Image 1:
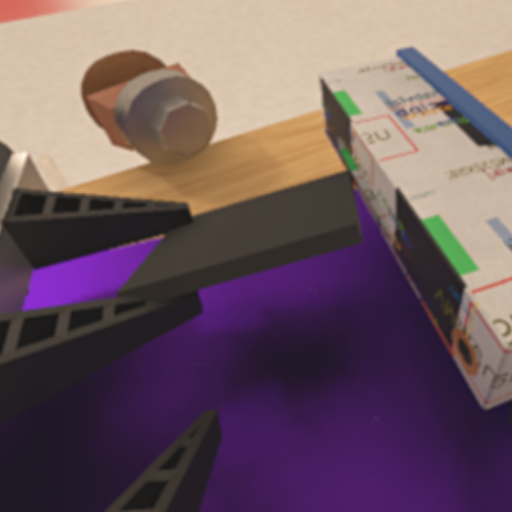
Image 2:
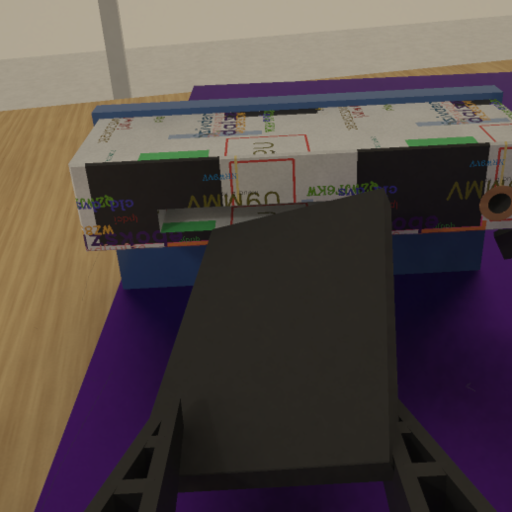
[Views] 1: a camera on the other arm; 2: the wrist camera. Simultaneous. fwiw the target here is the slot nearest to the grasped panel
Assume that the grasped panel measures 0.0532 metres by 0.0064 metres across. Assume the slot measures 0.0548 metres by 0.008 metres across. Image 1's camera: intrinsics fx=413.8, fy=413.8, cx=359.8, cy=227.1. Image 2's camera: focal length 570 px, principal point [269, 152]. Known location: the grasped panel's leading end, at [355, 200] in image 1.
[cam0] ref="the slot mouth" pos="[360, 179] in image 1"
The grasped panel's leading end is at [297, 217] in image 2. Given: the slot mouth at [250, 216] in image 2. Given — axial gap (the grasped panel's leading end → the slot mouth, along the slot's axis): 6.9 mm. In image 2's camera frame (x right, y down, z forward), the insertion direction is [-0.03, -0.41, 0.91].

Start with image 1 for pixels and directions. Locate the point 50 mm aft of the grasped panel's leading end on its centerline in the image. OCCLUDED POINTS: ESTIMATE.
[217, 240]
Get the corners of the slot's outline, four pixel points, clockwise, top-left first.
[337, 133], [389, 217], [389, 235], [338, 149]
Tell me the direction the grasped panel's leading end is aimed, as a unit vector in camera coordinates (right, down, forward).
[0.96, -0.28, -0.05]
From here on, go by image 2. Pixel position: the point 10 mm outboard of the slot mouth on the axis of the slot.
[249, 234]
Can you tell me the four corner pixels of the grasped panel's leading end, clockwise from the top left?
[212, 228], [383, 187], [391, 204], [221, 243]
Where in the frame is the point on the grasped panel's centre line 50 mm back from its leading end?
[272, 370]
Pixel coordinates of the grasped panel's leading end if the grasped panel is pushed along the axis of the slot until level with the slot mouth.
[295, 205]
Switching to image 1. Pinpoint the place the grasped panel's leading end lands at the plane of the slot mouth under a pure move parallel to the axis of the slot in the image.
[373, 194]
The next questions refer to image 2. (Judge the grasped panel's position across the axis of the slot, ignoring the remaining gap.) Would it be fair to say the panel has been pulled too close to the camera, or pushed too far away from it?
pulled
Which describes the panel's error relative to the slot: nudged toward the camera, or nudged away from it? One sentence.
It's nudged toward the camera.
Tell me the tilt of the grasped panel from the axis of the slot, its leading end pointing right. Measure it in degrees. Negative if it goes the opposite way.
11.0
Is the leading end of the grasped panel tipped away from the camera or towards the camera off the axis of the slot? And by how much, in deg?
Towards, 11.1°
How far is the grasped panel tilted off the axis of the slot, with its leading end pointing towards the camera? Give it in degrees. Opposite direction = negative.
11.1
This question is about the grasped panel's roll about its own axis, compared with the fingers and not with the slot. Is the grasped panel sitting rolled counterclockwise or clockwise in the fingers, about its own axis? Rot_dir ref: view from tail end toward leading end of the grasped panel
Counterclockwise
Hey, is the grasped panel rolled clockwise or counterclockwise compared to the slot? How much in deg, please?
Counterclockwise, 21.3°
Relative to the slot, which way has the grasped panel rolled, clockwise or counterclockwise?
Counterclockwise
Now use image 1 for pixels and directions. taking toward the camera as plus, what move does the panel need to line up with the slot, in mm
-12.5 mm
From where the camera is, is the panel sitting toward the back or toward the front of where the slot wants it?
front
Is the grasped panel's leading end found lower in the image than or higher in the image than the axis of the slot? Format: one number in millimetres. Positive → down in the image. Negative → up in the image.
6.7
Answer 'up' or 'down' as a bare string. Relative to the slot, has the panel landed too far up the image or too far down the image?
down
